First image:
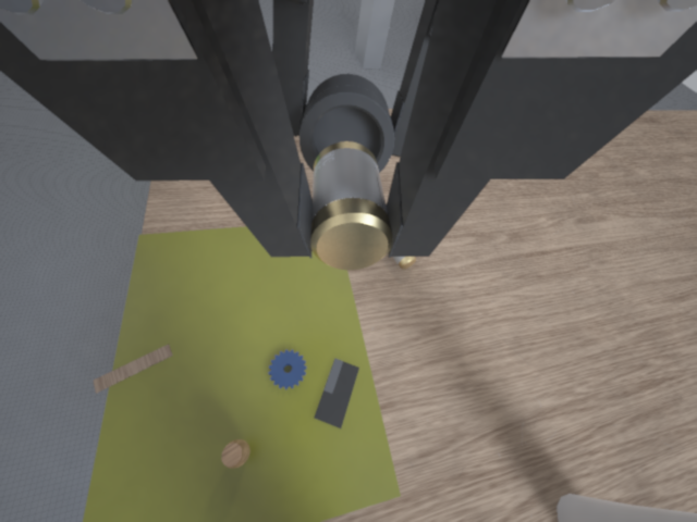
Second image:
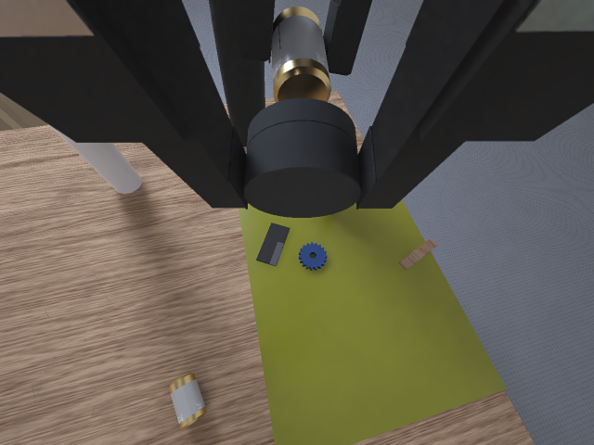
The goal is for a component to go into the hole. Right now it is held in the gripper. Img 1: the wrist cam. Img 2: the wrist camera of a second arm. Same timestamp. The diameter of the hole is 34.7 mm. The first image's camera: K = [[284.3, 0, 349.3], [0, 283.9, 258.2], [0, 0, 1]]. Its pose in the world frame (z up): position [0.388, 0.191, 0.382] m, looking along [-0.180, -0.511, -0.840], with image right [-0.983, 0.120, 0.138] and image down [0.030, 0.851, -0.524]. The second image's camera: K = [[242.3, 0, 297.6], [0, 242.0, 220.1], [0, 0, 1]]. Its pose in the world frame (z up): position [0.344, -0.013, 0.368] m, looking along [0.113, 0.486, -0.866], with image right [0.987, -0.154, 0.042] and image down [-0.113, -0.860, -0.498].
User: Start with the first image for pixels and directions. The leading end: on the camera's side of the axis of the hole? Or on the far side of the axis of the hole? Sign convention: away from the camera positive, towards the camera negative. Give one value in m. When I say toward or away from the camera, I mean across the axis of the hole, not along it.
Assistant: -0.001

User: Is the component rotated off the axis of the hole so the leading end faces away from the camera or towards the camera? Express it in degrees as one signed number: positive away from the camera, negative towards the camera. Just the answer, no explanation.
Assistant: -3

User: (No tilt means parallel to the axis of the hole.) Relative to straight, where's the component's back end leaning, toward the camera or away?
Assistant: It's leaning away from the camera.

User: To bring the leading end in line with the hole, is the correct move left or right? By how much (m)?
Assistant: right, 0.001 m

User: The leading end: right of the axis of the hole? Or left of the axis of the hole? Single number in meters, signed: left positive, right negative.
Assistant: 0.001

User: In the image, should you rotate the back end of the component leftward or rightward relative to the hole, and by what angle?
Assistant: Leftward, 3°

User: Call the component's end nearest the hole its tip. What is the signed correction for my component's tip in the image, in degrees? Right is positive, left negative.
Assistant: 3°

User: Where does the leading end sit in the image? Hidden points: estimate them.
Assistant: x=345, y=169

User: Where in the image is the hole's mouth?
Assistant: x=346, y=145

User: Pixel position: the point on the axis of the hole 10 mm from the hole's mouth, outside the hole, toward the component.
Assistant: x=346, y=154

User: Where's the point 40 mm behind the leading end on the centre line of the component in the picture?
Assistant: x=351, y=234

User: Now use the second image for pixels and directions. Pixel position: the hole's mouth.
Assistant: x=301, y=139

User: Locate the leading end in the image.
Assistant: x=302, y=96

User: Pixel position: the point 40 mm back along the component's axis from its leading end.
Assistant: x=297, y=42

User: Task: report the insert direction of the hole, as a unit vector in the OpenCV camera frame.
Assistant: [0.00, 0.94, -0.33]

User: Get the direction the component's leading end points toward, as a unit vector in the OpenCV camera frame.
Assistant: [0.07, 0.93, -0.37]

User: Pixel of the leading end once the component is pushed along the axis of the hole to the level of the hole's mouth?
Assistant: x=303, y=139

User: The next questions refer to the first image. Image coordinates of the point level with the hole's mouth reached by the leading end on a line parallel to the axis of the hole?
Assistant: x=345, y=144
